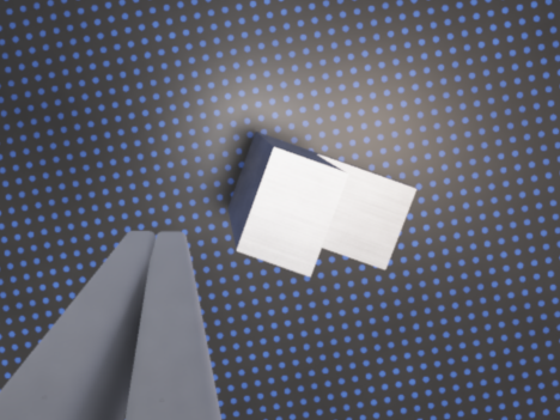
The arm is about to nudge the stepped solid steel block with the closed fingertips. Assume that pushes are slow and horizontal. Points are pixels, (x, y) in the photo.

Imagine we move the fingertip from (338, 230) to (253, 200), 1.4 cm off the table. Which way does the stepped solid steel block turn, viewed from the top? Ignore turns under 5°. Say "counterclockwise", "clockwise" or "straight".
clockwise
